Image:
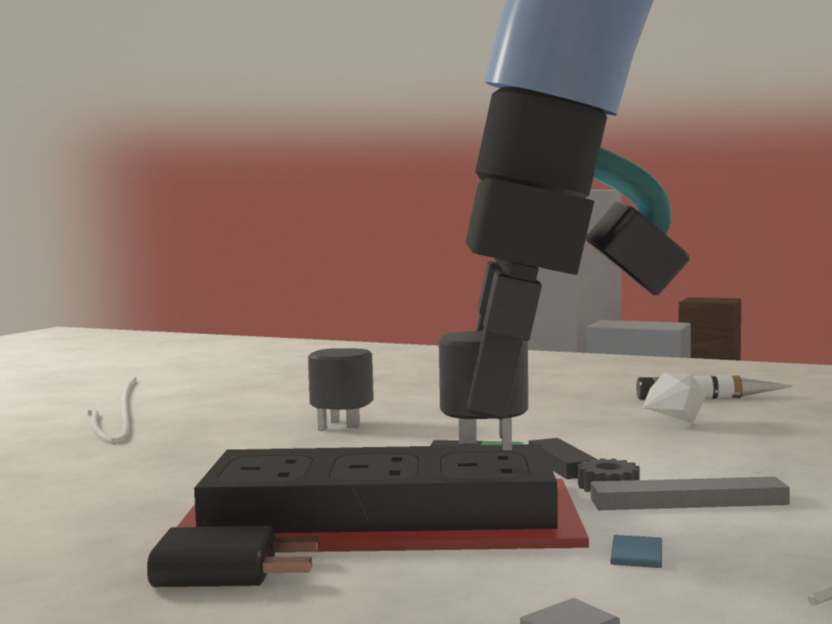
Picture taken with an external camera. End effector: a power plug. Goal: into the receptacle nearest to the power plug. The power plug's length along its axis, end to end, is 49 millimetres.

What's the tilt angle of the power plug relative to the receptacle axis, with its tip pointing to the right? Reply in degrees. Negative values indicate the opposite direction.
0
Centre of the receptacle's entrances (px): (484, 464)
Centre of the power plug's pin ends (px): (484, 443)
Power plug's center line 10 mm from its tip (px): (484, 421)
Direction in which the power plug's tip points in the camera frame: [0.02, 0.99, 0.11]
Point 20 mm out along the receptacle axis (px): (483, 421)
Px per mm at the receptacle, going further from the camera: 0.6
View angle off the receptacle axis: 74 degrees
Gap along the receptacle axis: 9.9 mm
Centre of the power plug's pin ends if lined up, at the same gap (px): (483, 443)
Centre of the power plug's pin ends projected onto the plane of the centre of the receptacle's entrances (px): (484, 464)
